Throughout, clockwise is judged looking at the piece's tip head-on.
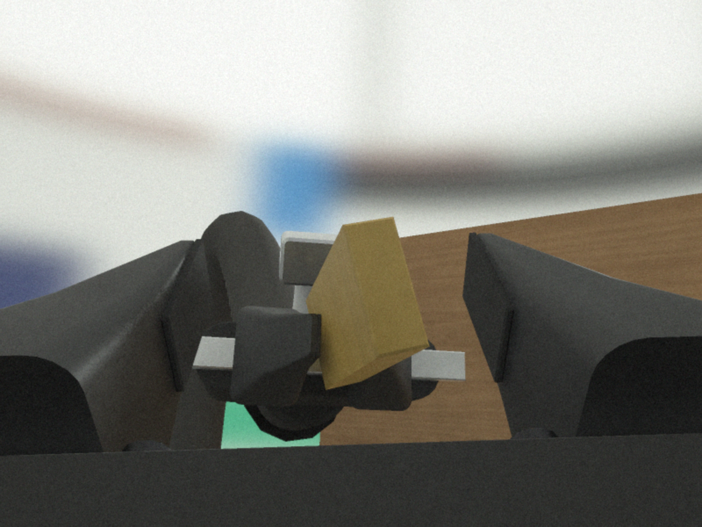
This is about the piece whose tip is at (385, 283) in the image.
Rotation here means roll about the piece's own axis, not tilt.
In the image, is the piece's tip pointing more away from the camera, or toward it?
toward

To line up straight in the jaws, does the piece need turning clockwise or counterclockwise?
clockwise

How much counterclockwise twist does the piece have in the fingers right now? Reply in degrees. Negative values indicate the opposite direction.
15
